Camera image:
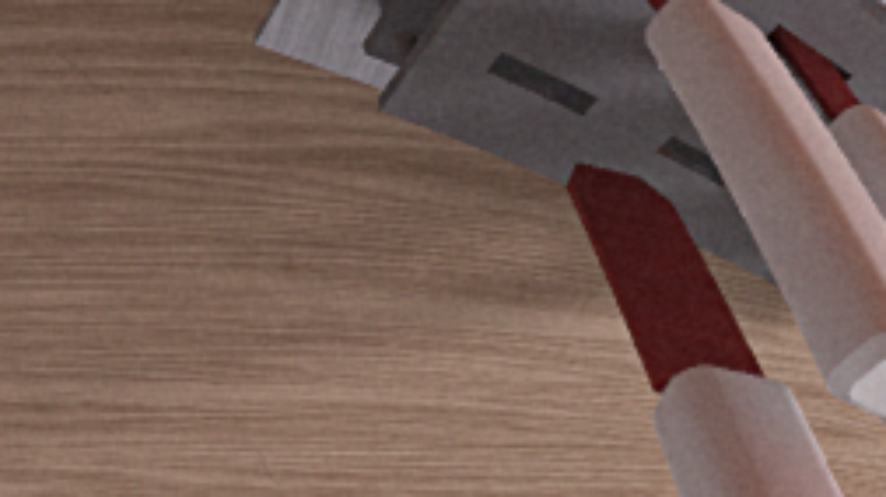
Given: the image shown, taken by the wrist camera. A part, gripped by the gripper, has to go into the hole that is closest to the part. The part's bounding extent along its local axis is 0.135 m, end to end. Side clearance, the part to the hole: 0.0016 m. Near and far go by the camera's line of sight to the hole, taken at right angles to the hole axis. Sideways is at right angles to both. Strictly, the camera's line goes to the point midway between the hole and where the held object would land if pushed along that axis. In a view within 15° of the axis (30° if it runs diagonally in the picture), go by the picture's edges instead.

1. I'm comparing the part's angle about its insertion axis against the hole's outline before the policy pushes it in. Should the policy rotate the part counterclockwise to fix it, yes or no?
No.

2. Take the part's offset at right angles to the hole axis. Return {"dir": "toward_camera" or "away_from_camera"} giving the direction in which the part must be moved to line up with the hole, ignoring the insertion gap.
{"dir": "toward_camera"}

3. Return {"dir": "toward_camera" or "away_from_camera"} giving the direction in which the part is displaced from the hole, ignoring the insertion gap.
{"dir": "away_from_camera"}

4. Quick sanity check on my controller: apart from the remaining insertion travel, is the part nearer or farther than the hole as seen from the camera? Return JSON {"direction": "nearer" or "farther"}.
{"direction": "farther"}

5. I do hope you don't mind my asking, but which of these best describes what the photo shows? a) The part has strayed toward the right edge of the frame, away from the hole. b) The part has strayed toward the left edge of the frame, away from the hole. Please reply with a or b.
a

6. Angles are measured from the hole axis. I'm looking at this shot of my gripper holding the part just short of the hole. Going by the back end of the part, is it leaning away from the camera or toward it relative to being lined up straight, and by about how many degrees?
Toward the camera, 9.6°
